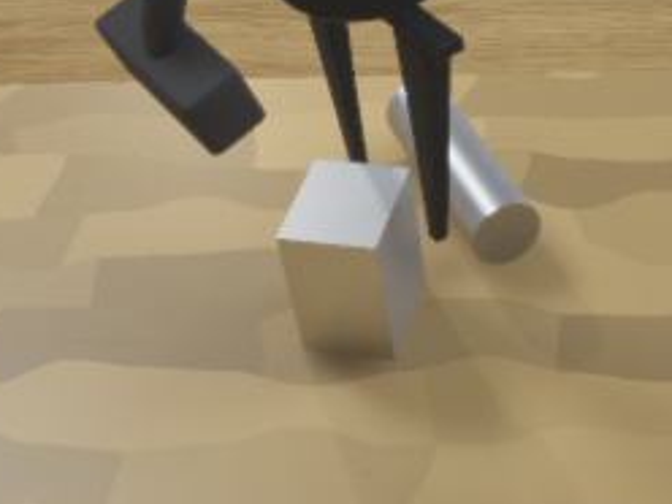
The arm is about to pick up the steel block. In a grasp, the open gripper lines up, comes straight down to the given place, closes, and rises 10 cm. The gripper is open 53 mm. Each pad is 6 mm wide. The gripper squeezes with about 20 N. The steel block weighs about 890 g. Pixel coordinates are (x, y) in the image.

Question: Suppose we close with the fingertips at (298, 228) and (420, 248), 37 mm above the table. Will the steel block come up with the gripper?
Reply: Yes
